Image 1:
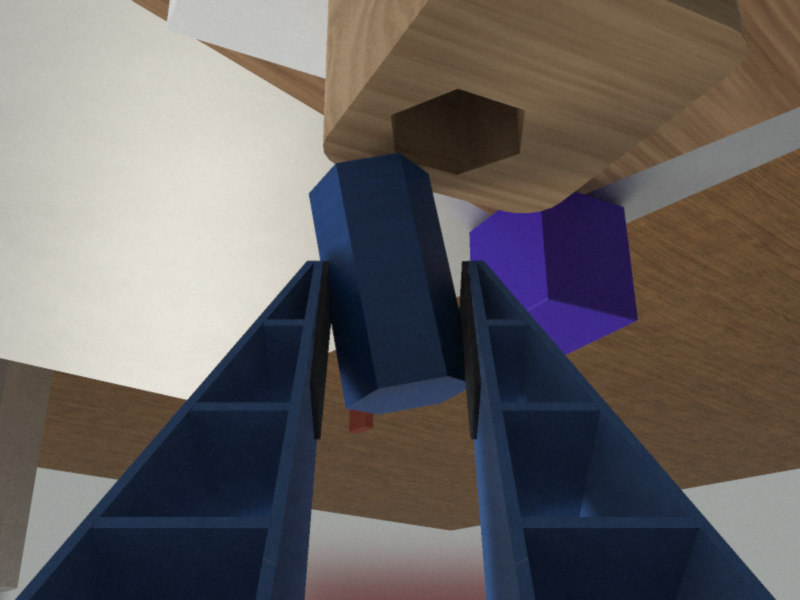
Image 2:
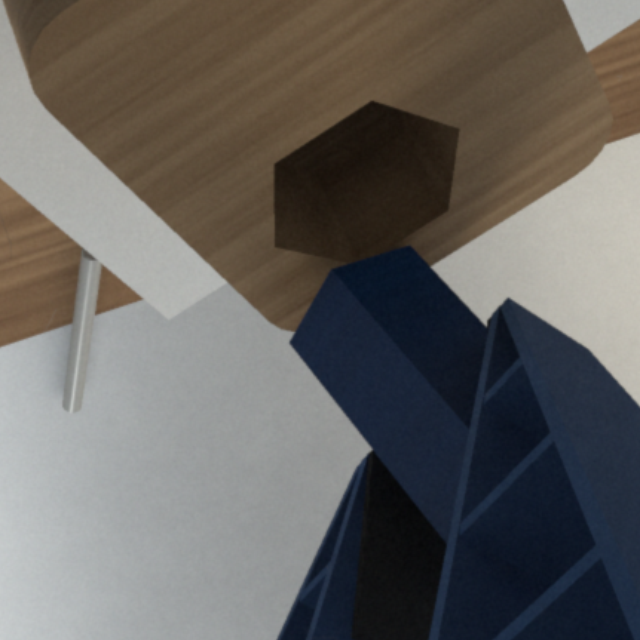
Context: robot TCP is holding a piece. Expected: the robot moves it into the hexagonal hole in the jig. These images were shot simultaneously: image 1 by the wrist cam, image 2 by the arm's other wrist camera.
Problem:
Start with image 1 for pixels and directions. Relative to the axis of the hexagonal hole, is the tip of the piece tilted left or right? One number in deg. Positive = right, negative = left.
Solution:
-11

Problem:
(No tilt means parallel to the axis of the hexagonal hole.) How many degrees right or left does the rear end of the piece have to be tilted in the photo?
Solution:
11° left.

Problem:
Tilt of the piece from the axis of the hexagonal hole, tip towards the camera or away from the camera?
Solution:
Towards

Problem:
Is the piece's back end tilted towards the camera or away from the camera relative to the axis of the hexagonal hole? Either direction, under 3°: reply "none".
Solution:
Away

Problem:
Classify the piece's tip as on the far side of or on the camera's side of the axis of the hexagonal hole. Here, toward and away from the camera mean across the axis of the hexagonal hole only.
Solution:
Far side

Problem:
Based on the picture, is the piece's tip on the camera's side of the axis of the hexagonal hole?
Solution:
No

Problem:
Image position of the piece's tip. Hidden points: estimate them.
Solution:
(368, 183)

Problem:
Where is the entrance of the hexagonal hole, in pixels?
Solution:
(457, 135)

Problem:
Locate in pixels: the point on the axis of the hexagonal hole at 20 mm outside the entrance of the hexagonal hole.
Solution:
(460, 230)

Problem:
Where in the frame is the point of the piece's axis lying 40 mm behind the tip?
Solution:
(408, 380)

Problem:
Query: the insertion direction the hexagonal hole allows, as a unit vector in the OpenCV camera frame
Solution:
[0.00, -0.91, 0.40]

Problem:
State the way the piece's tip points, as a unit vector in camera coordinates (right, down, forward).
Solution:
[-0.19, -0.93, 0.32]

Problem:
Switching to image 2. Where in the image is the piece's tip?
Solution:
(367, 316)

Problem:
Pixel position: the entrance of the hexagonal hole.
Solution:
(366, 188)

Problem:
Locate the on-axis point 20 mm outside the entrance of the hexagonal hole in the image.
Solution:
(425, 301)

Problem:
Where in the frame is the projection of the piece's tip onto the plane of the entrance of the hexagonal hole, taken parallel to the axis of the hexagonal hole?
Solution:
(357, 297)

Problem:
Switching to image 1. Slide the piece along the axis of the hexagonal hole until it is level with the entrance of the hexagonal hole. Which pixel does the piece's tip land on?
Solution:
(369, 166)
